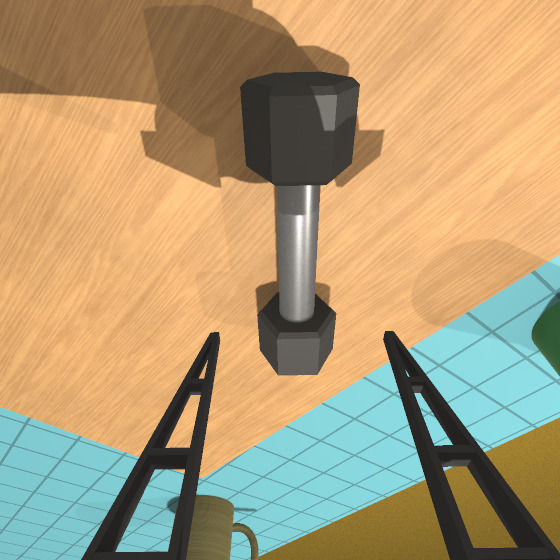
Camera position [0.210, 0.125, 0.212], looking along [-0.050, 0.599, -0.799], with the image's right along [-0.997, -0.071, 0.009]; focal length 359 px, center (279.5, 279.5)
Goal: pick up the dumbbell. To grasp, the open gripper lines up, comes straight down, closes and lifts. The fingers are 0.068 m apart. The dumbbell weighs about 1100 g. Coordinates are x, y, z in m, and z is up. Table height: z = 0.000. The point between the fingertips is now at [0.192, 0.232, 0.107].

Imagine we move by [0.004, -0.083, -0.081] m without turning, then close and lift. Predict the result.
It slips out as the fingers close.

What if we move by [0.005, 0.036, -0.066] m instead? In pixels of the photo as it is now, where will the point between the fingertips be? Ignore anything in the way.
[281, 299]

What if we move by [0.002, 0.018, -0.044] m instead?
[289, 299]

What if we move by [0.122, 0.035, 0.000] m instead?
[27, 378]

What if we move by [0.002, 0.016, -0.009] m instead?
[292, 345]

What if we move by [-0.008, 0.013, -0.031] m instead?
[310, 310]

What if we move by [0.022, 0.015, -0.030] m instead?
[251, 310]

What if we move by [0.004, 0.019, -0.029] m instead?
[286, 319]

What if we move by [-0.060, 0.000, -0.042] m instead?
[413, 281]
